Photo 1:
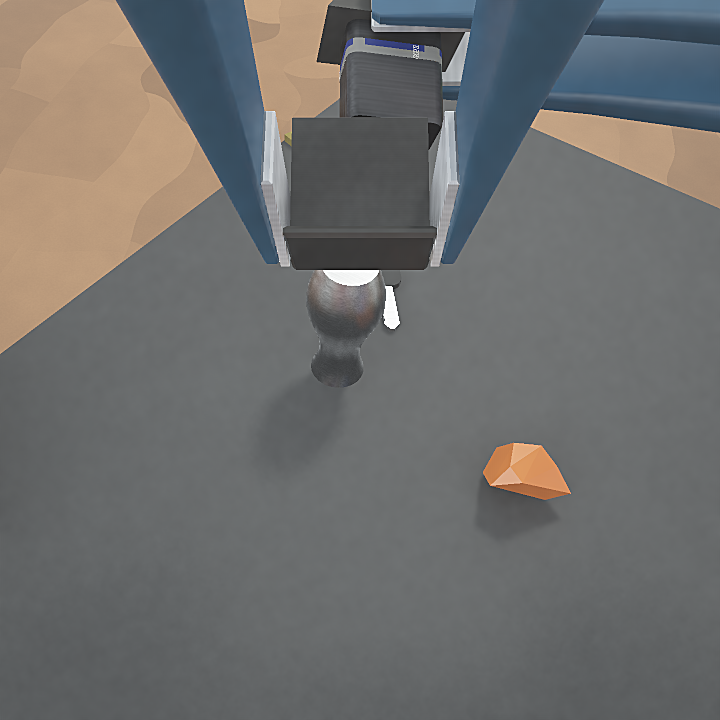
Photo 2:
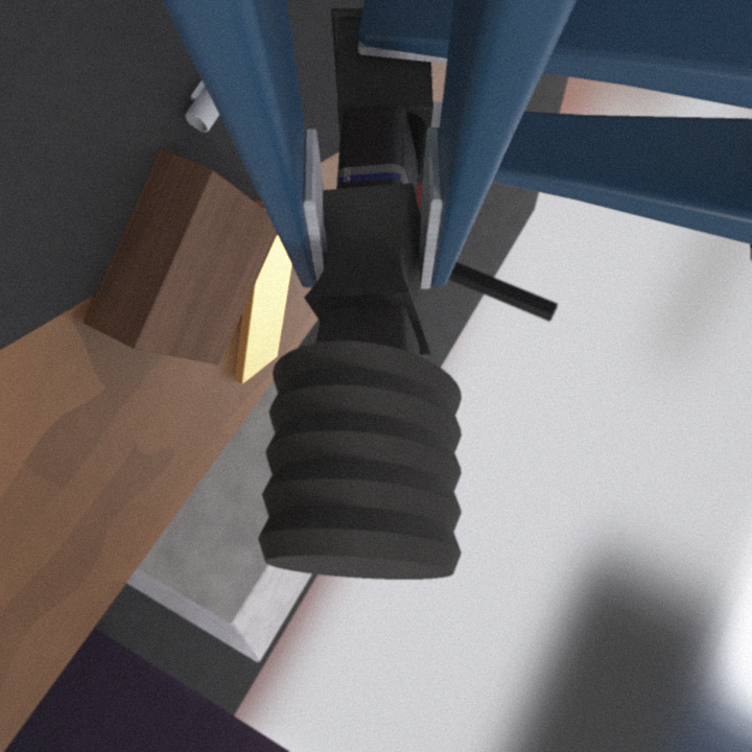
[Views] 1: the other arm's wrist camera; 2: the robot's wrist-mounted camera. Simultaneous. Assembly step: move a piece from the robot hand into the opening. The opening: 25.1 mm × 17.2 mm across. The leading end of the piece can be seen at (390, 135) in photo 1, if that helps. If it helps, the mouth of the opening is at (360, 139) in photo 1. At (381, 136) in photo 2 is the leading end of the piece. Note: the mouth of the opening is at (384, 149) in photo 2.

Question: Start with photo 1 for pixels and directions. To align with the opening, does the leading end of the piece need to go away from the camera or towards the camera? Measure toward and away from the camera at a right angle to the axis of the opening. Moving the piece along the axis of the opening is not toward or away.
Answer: towards
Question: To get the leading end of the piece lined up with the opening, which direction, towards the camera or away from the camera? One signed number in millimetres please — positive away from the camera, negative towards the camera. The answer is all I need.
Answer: -1.1
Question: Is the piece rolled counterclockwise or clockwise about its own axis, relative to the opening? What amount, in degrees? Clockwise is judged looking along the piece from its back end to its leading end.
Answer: 11° counterclockwise
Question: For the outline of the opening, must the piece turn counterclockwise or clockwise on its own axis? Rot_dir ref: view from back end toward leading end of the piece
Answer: clockwise
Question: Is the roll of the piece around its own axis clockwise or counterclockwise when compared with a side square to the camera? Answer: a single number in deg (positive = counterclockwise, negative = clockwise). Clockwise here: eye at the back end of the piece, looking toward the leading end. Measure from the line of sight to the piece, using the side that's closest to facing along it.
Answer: +13
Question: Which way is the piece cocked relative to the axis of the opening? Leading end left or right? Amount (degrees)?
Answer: 0°
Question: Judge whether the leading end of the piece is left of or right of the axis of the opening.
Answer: right
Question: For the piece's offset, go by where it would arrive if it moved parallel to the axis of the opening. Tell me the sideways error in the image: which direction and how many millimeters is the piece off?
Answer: Right, 6.9 mm
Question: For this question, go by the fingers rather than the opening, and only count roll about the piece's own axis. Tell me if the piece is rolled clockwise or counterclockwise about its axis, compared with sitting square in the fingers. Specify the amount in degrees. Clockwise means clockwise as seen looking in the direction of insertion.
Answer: 11° counterclockwise
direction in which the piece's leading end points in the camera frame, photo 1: [0.00, 0.98, -0.22]
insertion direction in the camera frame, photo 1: [0.00, 0.99, -0.17]
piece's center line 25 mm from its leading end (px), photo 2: (376, 235)
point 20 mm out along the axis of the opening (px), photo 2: (386, 225)
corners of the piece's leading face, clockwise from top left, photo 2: (340, 108), (403, 102), (417, 162), (361, 166)
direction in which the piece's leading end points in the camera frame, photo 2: [0.04, -0.95, 0.32]
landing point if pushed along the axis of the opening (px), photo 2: (380, 130)
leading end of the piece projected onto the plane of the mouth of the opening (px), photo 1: (390, 141)
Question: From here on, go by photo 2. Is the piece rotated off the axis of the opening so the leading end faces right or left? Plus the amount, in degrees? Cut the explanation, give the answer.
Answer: 3° right
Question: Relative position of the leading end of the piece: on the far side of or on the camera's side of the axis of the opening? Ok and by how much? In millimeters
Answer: 6.9 mm to the camera's side
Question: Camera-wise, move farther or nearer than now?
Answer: Farther
